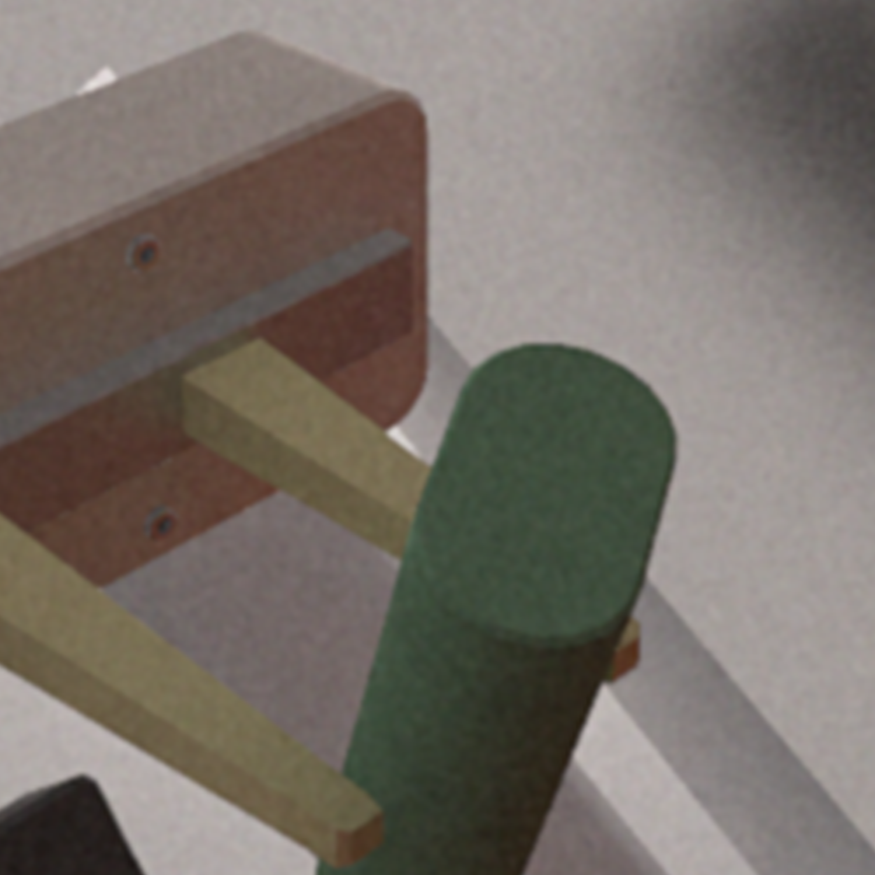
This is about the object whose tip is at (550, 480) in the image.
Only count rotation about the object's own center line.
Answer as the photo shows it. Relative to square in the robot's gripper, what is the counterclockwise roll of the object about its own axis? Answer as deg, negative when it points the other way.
+31
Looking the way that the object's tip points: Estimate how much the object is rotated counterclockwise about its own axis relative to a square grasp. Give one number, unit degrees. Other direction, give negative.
-31
